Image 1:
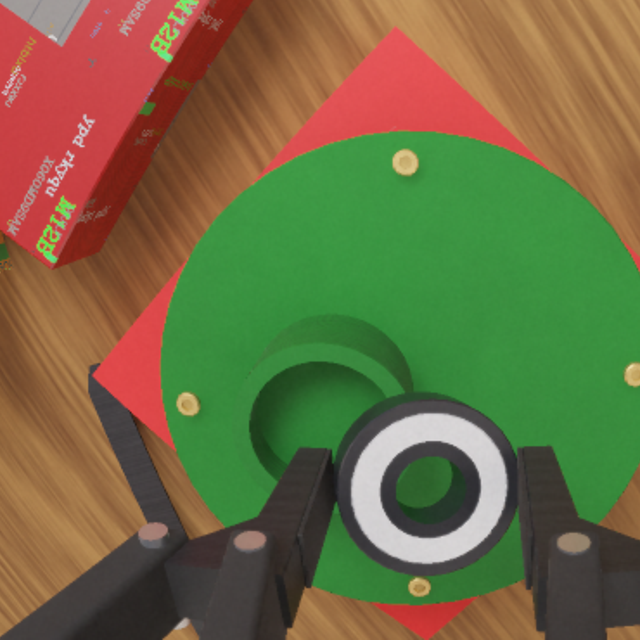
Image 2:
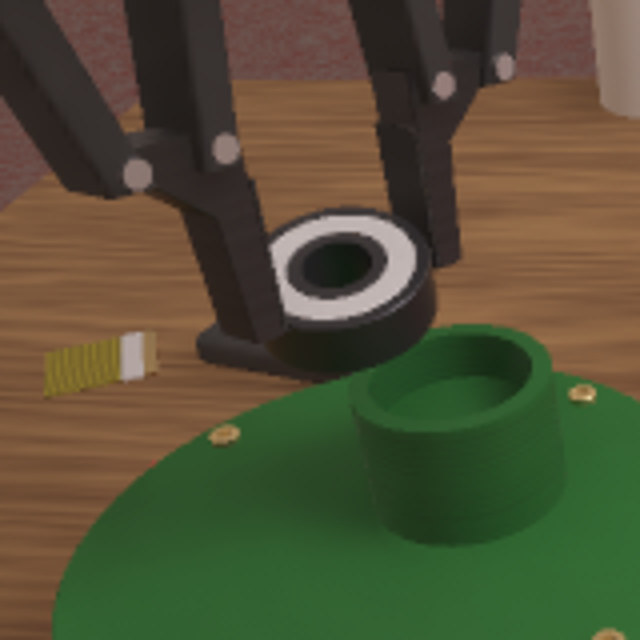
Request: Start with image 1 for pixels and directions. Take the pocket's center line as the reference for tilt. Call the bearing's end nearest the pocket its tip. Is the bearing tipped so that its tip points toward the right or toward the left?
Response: Its tip points toward the left.

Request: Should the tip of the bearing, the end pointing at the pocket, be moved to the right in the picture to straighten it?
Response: Yes

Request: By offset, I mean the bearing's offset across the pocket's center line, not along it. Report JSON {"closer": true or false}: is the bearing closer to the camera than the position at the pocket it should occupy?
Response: {"closer": true}

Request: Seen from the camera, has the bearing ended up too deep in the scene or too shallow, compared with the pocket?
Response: Too shallow

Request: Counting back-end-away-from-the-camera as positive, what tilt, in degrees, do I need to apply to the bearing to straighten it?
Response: 13 degrees

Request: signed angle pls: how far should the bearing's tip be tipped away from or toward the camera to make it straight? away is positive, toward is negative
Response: -13°

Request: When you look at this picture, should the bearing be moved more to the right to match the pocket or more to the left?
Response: left

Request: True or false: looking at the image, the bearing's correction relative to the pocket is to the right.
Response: False
